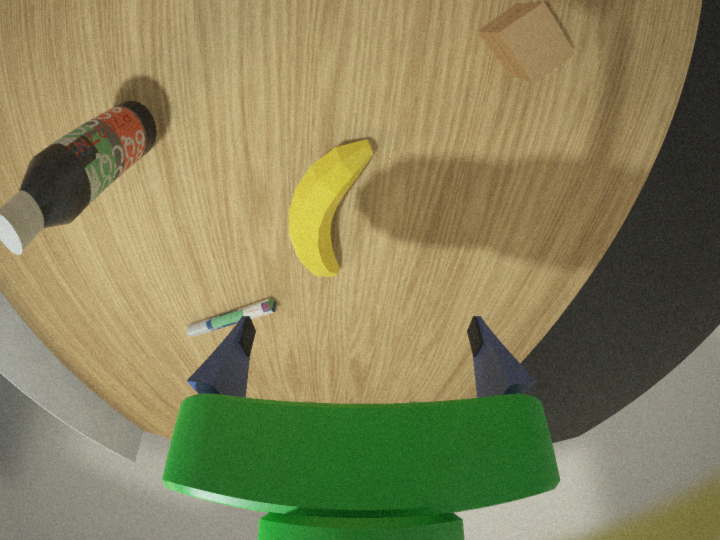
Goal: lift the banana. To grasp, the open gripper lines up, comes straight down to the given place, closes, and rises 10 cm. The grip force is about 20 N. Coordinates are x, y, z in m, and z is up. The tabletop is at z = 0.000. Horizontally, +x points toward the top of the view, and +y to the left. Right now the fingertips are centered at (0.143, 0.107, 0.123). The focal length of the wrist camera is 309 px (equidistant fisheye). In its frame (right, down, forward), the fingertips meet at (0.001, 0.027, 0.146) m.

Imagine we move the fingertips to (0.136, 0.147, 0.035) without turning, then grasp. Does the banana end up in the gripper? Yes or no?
No

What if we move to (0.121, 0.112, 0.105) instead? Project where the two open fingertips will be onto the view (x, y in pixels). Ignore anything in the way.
(262, 321) and (445, 321)

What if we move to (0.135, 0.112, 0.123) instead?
(249, 332) and (457, 333)

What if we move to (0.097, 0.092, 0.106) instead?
(301, 344) and (467, 342)

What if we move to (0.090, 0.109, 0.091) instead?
(281, 332) and (437, 332)
